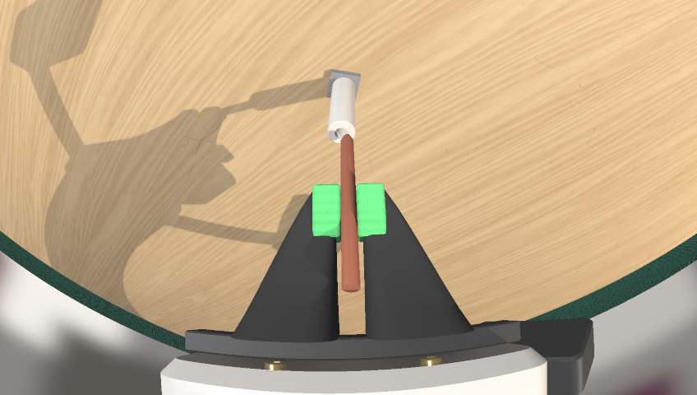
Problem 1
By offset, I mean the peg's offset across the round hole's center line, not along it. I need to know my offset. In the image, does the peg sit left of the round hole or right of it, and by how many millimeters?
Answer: Right of it, 2.1 mm
